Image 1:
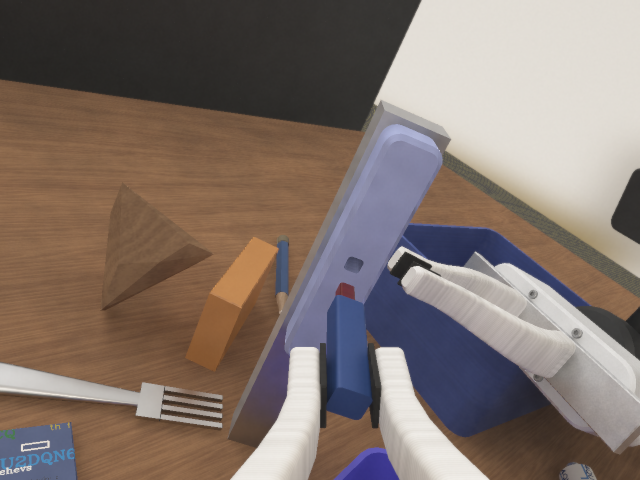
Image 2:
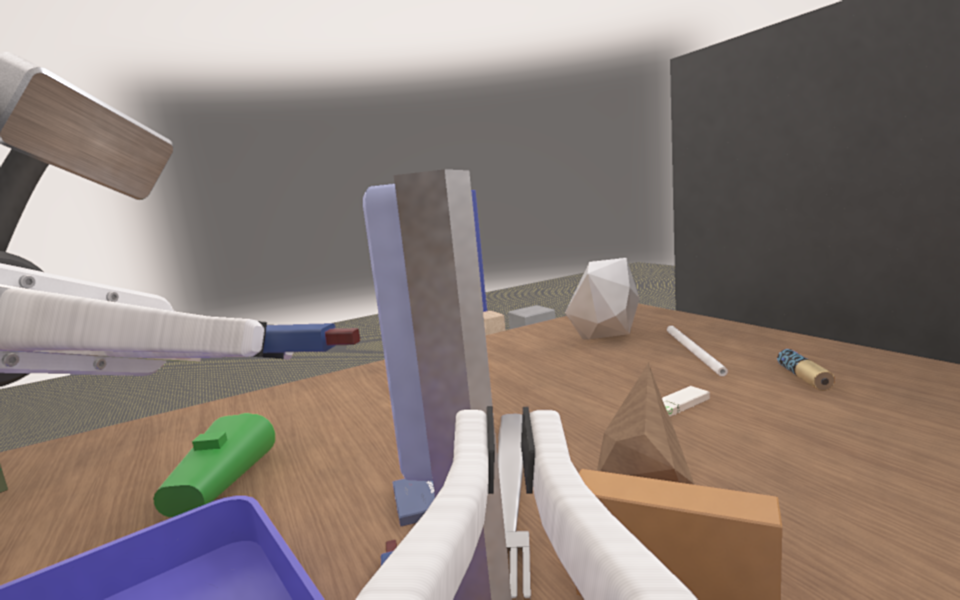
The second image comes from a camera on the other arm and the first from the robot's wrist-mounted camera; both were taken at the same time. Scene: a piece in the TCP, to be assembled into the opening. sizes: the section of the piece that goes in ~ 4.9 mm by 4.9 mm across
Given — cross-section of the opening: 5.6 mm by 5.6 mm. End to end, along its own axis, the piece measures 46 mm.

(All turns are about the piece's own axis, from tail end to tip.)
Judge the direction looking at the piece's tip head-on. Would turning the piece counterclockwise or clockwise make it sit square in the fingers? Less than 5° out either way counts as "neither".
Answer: clockwise

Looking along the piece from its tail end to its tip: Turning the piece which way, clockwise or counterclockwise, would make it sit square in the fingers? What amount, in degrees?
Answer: counterclockwise, 22°
